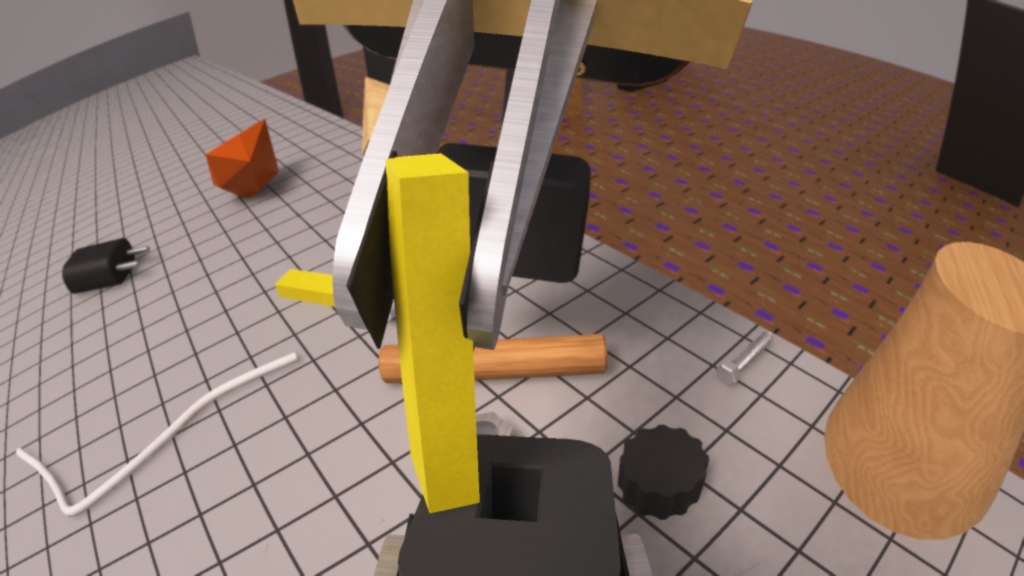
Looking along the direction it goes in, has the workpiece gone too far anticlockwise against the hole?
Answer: Yes

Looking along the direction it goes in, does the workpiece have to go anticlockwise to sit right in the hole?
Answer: No

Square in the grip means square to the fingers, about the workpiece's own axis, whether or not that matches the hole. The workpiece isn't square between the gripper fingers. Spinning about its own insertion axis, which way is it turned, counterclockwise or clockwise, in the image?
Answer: counterclockwise

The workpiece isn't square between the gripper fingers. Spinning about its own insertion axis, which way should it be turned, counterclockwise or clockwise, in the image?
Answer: clockwise

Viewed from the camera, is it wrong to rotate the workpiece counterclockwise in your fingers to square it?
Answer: Yes

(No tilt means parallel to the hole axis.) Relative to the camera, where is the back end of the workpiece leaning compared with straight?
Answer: Toward the camera

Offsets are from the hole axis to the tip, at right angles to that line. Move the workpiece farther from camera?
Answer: No

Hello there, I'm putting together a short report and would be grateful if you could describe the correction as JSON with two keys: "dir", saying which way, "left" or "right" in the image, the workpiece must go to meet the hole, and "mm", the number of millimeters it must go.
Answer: {"dir": "right", "mm": 11.9}

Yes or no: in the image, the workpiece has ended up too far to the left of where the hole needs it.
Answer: Yes
